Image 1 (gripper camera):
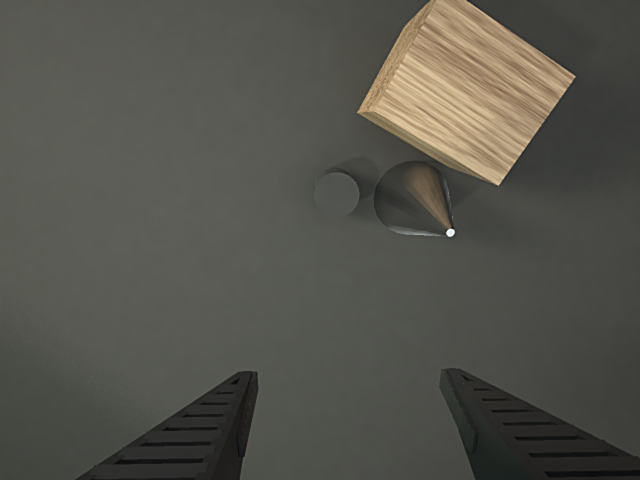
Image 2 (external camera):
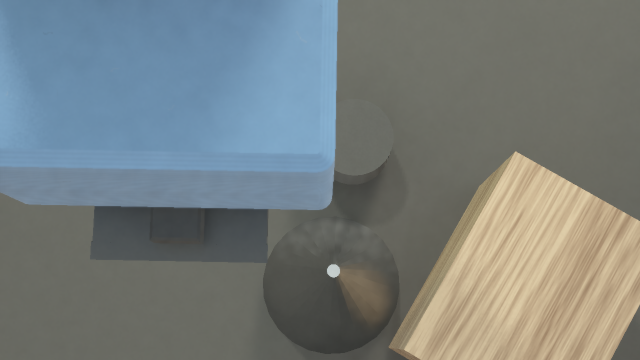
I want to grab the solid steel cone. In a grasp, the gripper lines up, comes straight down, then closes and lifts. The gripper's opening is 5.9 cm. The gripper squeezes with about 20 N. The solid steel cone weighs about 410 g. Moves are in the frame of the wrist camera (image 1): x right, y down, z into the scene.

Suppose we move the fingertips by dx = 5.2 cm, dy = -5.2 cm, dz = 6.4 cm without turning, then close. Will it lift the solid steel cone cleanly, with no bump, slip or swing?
Yes.
